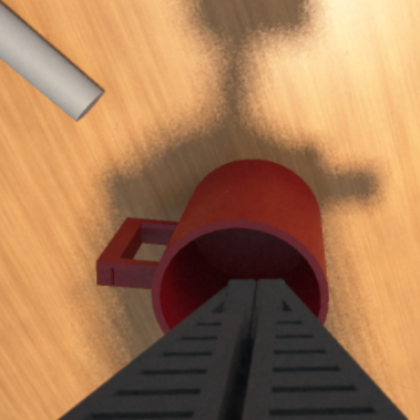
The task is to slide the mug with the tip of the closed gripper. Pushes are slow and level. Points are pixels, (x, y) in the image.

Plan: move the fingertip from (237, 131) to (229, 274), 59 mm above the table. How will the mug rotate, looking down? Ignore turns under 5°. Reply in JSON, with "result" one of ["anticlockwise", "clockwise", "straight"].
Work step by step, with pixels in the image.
In the image, it goes mostly down.
The center of mass is at (237, 250). Projected to the push's height, it's at (232, 272).
The push's line passes through the center of mass.
Pushing down, through the center of mass, slides it with almost no turn.
Answer: {"result": "straight"}
